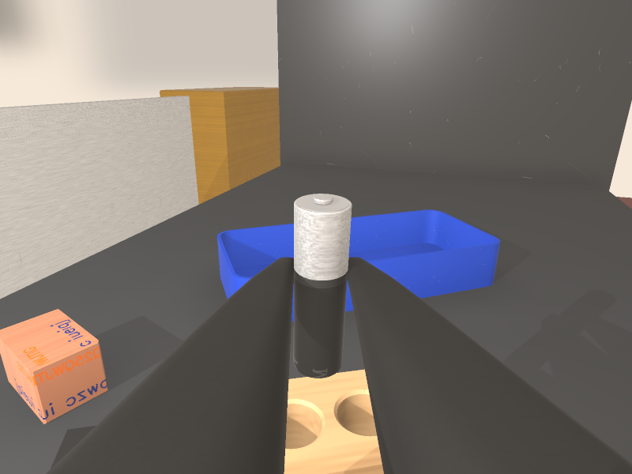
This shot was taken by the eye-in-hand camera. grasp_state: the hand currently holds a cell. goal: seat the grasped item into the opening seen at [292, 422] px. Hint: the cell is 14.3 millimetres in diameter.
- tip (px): x=317, y=362
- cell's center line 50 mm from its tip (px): x=323, y=202
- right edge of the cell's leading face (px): x=341, y=362
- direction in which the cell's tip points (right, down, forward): [-0.02, 0.91, 0.41]
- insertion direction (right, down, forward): [-0.01, 0.94, 0.35]
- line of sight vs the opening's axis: 46.3 degrees
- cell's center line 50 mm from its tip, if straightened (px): x=319, y=197
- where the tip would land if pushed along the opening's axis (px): x=317, y=403
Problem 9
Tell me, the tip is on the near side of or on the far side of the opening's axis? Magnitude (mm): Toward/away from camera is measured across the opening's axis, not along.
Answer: far side, 8 mm
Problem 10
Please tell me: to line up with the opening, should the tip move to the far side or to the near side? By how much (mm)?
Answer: near side, 8 mm
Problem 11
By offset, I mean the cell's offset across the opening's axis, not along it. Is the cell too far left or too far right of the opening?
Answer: right
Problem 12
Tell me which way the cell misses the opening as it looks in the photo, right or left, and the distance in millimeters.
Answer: Right, 7 millimeters
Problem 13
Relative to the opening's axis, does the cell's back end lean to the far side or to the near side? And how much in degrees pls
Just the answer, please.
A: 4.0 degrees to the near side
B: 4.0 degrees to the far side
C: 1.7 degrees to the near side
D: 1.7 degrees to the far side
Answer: A
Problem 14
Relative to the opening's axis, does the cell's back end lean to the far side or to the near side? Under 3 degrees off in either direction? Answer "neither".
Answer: near side
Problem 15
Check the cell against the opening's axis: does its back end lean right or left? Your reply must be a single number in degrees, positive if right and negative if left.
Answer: 0.9
